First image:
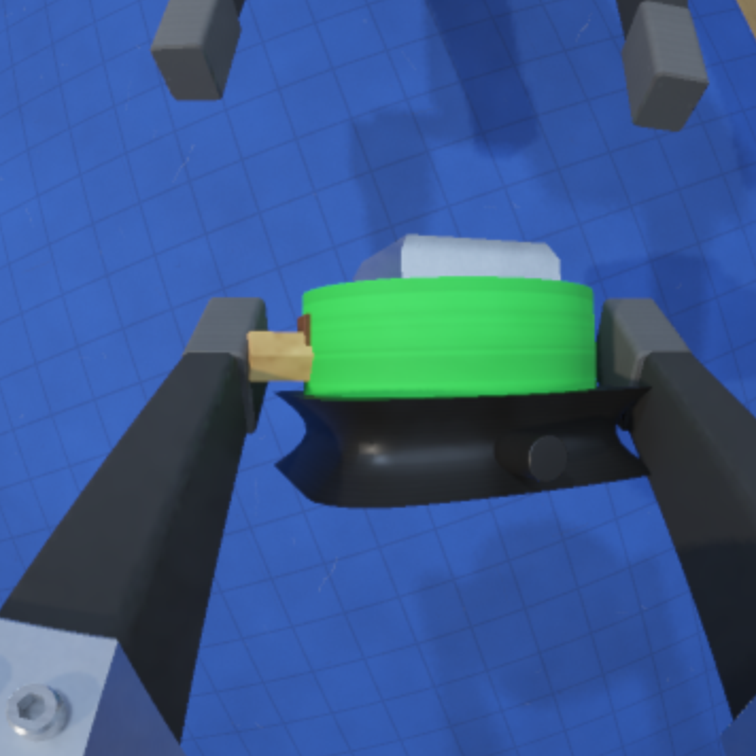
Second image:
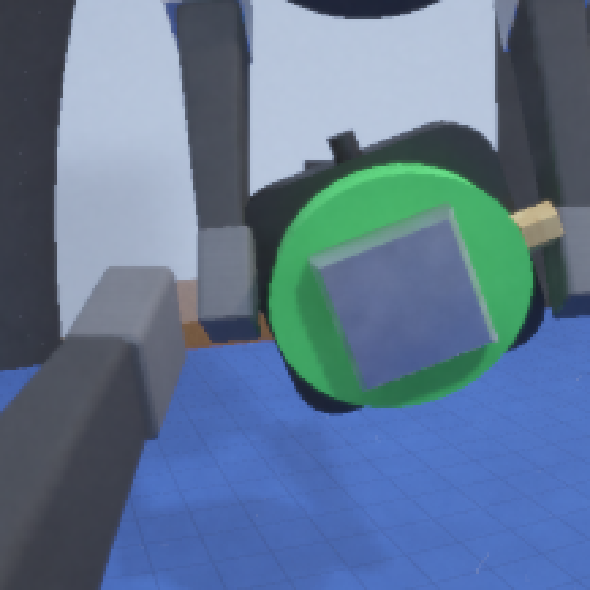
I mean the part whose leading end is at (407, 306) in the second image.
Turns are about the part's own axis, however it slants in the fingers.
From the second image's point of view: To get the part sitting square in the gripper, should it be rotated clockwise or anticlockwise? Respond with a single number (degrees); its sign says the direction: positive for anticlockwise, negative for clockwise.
-18
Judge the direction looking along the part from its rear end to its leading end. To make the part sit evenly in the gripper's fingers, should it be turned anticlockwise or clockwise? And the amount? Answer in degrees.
Anticlockwise, 18 degrees
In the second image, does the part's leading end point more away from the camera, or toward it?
Toward
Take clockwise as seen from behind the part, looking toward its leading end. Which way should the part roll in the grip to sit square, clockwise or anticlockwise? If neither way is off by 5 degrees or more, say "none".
Anticlockwise
